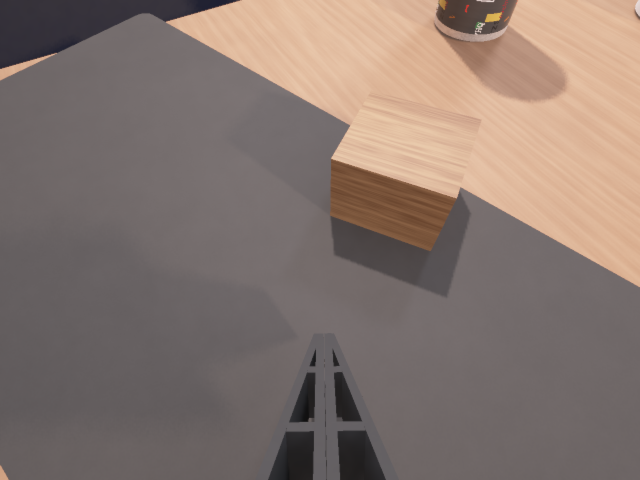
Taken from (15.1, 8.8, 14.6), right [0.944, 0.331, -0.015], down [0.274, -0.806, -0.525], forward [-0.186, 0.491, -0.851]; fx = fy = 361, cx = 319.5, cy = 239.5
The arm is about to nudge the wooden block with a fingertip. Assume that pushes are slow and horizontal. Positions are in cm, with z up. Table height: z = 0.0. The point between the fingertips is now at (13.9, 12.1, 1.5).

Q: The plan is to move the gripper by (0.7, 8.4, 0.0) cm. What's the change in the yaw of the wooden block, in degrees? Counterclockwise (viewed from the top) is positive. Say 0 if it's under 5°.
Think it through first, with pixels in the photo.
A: The push goes from (324, 348) to (395, 183).
In the photo, it goes mostly up.
The center of mass is at (400, 170). Projected to the push's height, it's at (398, 178).
The push's line passes through the center of mass.
Pushing up, through the center of mass, slides it with almost no turn.
Answer: 0

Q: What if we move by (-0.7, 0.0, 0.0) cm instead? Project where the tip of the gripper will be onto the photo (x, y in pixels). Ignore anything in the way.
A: (307, 342)
